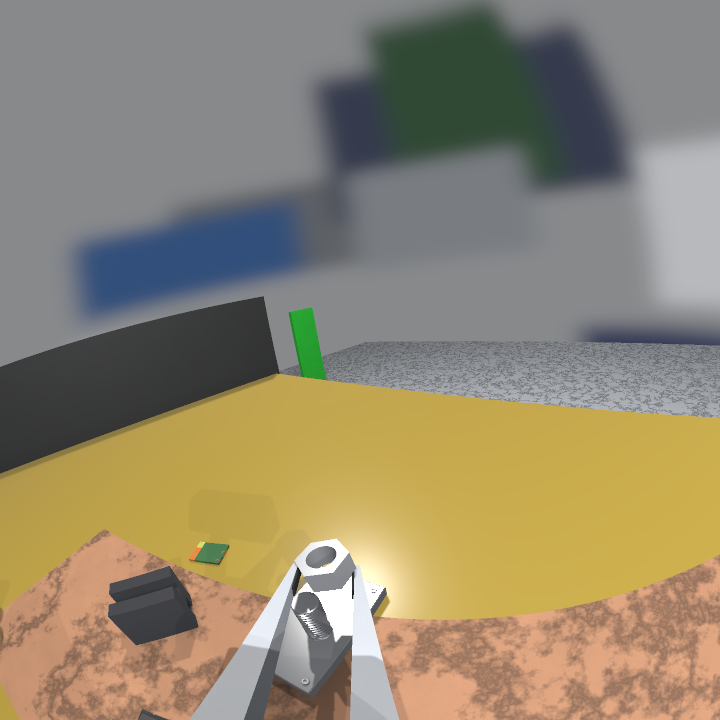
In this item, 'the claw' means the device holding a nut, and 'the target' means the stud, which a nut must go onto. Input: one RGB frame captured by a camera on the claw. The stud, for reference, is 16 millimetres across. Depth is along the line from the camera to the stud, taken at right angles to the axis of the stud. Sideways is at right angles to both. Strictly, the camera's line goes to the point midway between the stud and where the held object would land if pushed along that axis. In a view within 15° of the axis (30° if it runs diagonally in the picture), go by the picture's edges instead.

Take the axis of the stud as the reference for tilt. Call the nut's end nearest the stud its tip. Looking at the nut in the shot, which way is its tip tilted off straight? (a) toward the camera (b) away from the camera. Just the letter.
a

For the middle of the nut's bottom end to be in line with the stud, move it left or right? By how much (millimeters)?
18.5 mm left

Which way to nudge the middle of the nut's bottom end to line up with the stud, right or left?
Left

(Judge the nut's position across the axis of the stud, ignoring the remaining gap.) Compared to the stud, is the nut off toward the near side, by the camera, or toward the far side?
Toward the far side, 6.8 mm.

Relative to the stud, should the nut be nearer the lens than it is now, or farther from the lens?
Nearer

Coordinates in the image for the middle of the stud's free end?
(304, 602)

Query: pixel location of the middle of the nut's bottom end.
(329, 573)

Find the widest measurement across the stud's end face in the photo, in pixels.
27

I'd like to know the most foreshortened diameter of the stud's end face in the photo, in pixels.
20

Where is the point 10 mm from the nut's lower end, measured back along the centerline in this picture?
(323, 561)

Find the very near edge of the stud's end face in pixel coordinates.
(308, 611)

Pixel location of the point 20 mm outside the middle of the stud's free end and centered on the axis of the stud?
(293, 579)

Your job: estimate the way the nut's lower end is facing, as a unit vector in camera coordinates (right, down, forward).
[0.28, 0.95, 0.16]

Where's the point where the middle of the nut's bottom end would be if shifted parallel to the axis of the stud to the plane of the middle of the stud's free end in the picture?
(333, 582)

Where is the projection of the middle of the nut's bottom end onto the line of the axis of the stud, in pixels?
(300, 593)

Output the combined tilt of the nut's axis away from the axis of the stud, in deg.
7
